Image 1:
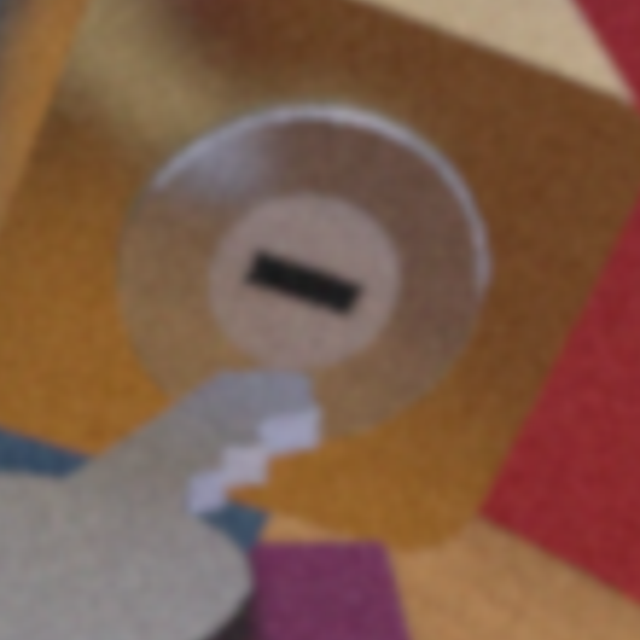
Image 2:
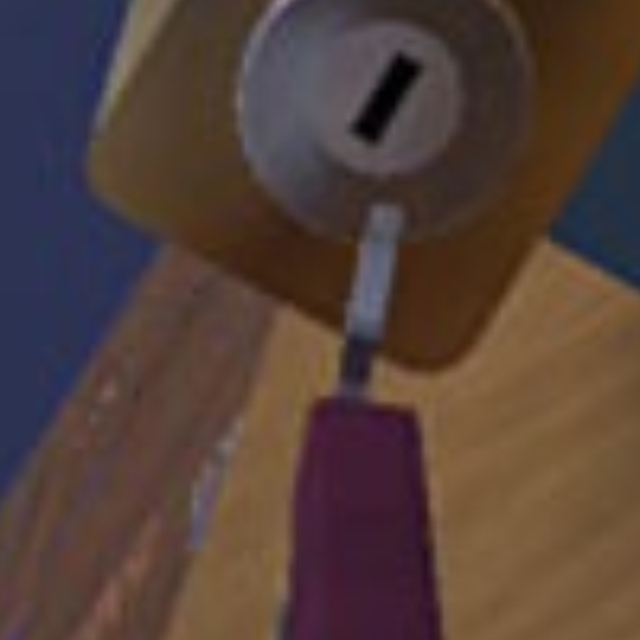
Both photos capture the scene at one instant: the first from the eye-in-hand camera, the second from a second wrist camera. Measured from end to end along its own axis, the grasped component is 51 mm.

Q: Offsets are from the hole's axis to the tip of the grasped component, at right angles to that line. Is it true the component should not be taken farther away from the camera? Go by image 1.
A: No

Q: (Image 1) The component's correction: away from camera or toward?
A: Away from the camera.

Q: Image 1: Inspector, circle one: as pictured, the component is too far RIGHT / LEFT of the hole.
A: Left

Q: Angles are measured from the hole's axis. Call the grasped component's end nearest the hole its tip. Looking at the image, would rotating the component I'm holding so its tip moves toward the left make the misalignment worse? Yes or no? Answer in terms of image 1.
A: No

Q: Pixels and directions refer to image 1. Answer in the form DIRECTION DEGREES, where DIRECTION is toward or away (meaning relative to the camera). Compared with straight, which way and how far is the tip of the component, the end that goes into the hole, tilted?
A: away 16

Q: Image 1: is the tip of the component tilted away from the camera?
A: yes

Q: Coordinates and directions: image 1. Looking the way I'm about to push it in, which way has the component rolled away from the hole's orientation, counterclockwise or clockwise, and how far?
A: Counterclockwise, 20°.
